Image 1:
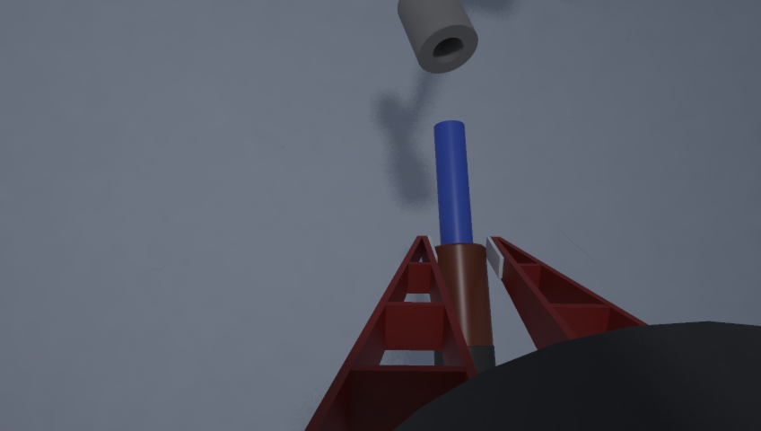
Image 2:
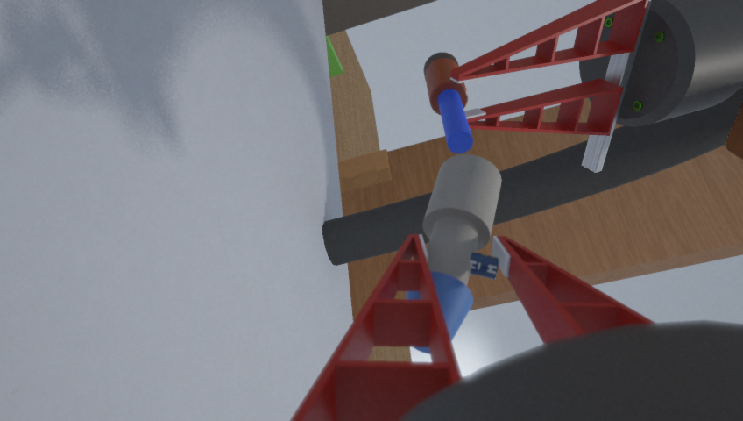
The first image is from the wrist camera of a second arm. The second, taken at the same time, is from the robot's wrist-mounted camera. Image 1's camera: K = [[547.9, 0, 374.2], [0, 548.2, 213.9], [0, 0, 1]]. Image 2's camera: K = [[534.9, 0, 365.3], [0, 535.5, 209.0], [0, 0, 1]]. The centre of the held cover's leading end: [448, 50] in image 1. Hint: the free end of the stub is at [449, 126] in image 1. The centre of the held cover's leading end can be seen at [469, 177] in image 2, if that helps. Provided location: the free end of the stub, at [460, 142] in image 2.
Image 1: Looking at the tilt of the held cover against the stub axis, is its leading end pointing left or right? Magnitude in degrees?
Right, 15.6°
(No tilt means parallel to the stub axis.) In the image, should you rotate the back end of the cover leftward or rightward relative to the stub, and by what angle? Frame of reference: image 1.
Rightward, 15.6°
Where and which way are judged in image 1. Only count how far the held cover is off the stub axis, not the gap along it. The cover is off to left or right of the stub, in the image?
Right
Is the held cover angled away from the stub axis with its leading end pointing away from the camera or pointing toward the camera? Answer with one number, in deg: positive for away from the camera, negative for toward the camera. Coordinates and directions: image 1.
-14.3
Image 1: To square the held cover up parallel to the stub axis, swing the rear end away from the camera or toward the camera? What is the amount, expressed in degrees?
Toward, 14.3°
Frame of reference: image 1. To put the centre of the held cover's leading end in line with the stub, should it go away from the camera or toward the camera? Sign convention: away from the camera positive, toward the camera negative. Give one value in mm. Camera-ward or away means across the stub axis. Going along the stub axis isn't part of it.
-0.4
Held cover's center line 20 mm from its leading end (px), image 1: [429, 9]
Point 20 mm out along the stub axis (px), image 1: [445, 67]
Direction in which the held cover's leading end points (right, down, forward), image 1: [0.25, 0.83, -0.49]
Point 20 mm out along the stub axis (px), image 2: [467, 171]
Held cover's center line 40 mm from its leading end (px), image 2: [444, 275]
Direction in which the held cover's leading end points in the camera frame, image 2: [0.30, -0.72, 0.63]
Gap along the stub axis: 25.9 mm
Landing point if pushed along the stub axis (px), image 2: [460, 139]
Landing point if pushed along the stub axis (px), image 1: [453, 126]
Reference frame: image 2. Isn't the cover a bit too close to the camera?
Yes
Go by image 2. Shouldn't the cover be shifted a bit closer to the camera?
No
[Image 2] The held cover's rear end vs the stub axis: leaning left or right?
Left
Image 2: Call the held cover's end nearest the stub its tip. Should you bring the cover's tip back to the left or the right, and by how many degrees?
The left, 19.8°
